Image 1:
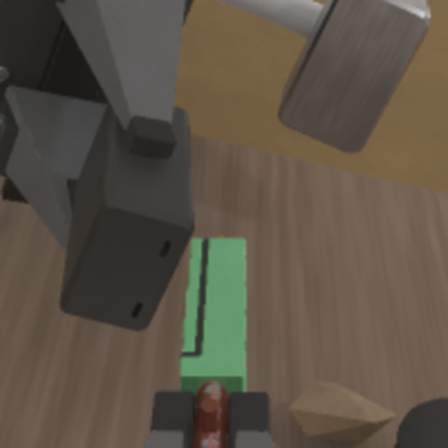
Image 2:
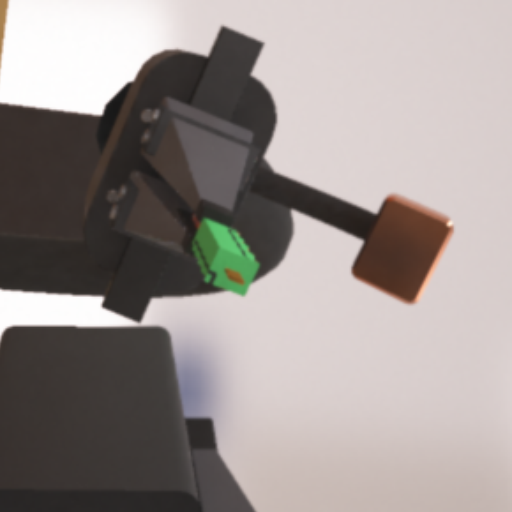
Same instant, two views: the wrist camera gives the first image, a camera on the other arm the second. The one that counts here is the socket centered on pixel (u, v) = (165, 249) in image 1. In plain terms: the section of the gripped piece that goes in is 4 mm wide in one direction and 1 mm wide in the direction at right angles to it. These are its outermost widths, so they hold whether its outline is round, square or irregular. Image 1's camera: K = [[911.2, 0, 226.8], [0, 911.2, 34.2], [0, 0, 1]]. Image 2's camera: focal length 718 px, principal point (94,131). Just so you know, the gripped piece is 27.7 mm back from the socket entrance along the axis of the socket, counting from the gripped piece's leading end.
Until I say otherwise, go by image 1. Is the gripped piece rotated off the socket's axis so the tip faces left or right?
right

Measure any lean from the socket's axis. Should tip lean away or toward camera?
toward

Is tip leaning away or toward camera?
away
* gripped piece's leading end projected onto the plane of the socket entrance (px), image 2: (262,343)

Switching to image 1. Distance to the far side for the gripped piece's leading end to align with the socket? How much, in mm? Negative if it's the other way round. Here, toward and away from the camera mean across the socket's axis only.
23.3
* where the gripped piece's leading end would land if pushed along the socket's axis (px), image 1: (211,151)
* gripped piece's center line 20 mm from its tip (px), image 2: (222,253)
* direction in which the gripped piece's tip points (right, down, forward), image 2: [-0.01, 0.14, -0.99]
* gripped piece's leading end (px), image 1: (219,243)
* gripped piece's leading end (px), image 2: (236,280)

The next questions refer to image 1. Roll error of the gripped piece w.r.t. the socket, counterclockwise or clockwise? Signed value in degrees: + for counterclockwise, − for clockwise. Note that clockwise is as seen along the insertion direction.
23
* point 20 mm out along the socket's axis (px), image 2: (125,295)
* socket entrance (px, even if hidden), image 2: (128,342)
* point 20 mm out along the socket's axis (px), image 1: (165,319)
